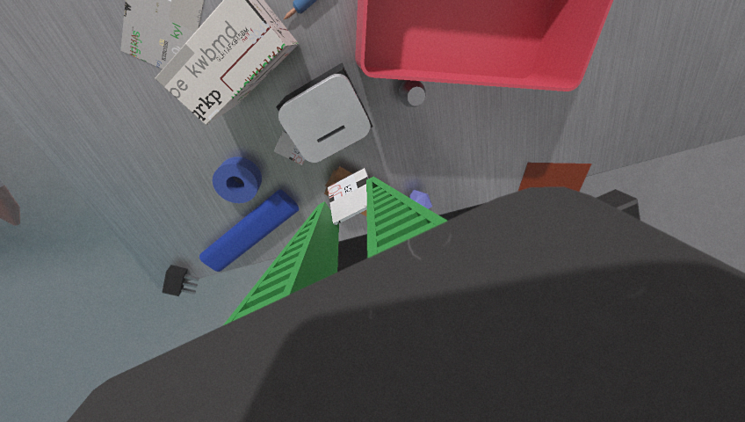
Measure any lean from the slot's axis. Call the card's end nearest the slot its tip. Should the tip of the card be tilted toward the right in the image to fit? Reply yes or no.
yes
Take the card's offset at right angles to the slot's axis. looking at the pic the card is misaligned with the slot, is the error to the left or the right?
to the right
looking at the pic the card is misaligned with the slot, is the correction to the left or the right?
to the left
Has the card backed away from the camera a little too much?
Yes
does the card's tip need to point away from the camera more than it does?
yes
